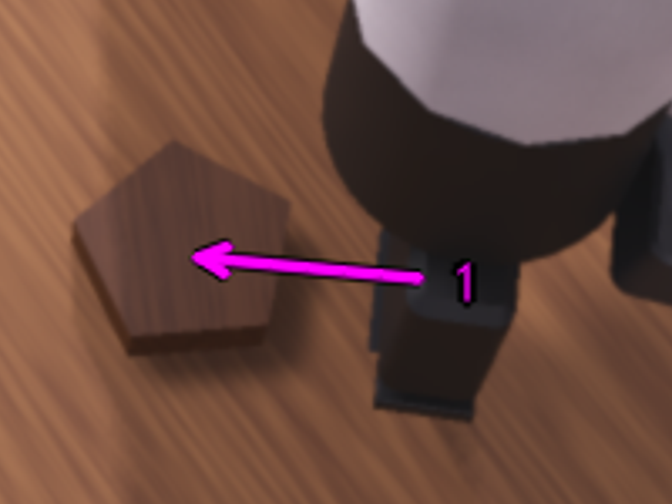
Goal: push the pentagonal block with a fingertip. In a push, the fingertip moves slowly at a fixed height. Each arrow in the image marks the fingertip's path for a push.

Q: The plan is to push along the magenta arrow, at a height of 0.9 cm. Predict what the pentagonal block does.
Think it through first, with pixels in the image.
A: The push goes from [418, 278] to [199, 257].
In the image, it goes mostly left.
The center of mass is at [185, 254].
The push's line passes through the center of mass.
Pushing left, through the center of mass, slides it with almost no turn.
Answer: It slides along with almost no turn.
